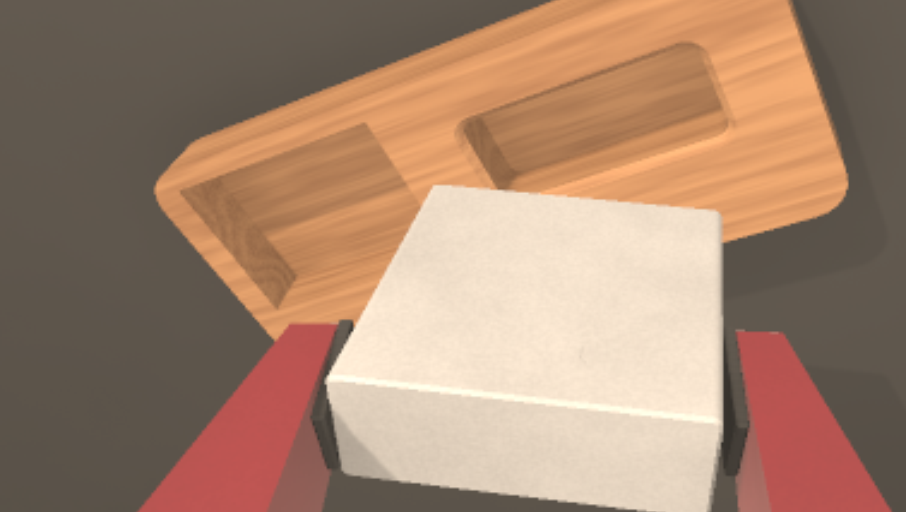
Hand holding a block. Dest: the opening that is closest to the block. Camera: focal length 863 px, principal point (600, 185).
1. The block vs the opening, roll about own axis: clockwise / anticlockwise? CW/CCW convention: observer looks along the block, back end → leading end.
Clockwise

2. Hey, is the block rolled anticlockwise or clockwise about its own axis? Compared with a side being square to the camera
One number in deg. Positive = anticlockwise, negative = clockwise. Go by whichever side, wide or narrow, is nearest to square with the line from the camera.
10.3

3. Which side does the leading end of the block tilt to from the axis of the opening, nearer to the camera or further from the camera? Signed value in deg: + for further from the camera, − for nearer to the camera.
3.8

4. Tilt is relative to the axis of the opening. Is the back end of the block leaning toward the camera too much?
Yes

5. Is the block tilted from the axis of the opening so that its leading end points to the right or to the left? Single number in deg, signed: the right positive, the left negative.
1.4

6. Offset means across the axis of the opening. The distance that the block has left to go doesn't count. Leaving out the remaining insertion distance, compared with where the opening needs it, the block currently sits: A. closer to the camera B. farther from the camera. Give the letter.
B

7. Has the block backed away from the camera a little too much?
Yes
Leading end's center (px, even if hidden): (574, 240)
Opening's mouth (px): (592, 132)
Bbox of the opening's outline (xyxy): [457, 45, 732, 207]
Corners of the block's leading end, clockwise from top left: (434, 185), (719, 211), (708, 293), (440, 265)
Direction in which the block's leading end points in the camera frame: [0.11, -0.51, 0.85]
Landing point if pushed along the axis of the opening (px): (595, 138)
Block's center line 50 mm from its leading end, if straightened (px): (533, 436)
